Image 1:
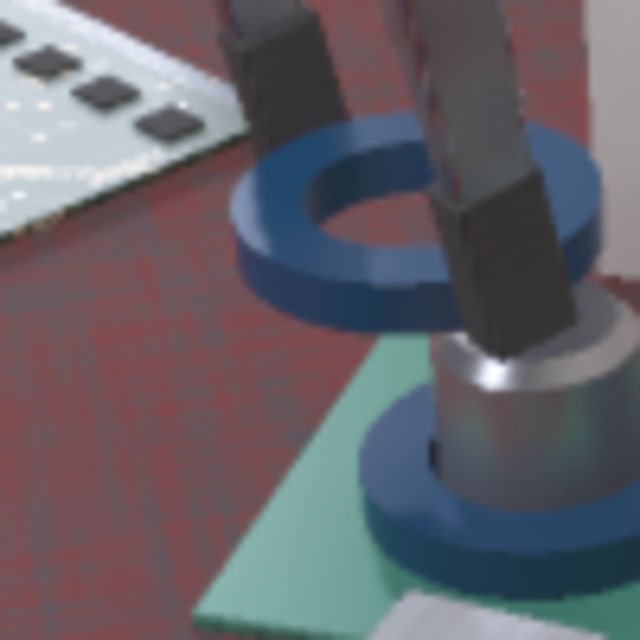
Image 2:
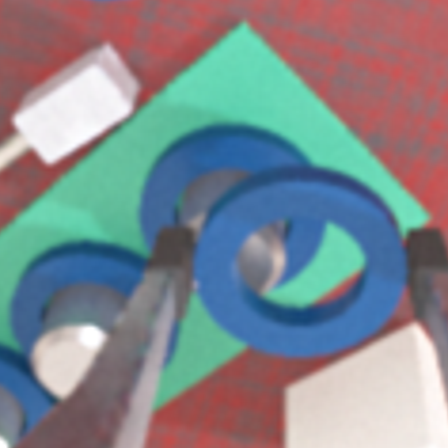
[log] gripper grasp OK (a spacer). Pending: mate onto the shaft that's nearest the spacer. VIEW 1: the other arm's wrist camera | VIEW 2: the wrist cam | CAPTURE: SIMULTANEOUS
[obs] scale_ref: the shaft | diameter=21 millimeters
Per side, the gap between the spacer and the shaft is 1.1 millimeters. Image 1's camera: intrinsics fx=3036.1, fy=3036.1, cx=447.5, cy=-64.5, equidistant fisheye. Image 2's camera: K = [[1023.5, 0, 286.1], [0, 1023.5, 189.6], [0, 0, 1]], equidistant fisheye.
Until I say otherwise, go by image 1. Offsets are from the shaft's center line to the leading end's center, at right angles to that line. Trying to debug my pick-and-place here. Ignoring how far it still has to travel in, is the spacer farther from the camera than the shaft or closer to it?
Farther

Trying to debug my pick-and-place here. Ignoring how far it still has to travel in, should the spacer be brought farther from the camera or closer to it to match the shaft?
Closer

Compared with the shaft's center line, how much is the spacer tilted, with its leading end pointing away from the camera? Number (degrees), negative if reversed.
0
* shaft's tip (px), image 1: (533, 317)
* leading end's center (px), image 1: (420, 244)
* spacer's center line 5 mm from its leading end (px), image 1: (417, 201)
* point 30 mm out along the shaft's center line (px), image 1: (516, 40)
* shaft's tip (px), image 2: (227, 264)
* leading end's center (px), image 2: (300, 254)
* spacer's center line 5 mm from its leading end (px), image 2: (300, 271)
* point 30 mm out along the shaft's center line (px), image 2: (215, 370)
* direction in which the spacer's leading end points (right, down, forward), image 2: [0.01, -0.51, 0.86]
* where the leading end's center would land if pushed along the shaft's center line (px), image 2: (300, 243)
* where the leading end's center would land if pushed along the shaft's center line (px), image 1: (423, 278)

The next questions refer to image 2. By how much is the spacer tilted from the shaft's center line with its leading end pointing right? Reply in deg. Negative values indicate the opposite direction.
0
